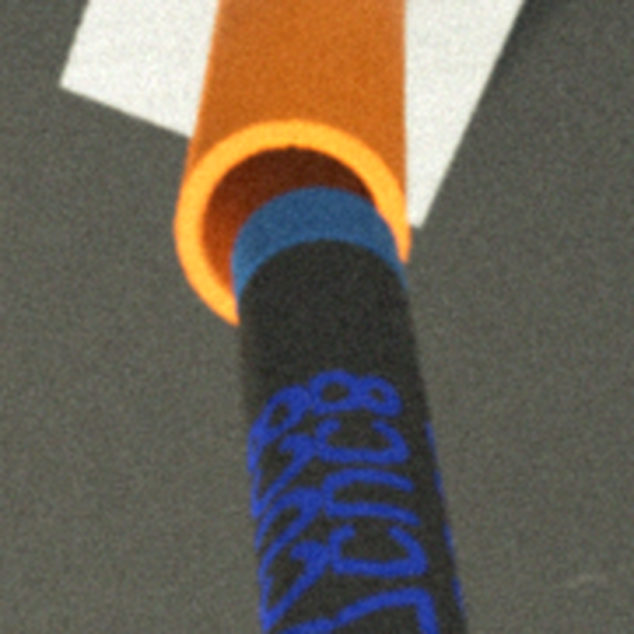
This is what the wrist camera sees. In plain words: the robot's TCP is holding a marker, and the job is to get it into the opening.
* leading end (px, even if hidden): [315, 256]
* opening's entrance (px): [292, 233]
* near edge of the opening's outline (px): [299, 146]
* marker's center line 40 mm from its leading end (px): [353, 547]
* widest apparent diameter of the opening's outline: 181 px
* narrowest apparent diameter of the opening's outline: 168 px
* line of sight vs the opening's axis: 23.1°
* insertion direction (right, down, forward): [0.00, -0.56, 0.83]
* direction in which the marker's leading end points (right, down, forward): [-0.09, -0.67, 0.74]
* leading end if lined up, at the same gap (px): [288, 283]
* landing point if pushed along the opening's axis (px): [318, 206]

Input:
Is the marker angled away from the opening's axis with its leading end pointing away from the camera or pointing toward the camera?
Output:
toward

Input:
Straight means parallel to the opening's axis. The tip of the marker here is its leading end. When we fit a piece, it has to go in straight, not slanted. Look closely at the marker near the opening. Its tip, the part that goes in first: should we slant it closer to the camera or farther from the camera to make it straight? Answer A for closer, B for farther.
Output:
B

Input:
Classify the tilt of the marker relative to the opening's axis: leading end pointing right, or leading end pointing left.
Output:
left

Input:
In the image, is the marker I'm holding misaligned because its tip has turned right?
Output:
No

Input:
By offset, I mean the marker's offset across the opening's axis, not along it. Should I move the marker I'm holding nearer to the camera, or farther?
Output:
I should move it farther.

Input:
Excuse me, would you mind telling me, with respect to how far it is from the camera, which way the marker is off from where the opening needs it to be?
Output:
Too near the camera
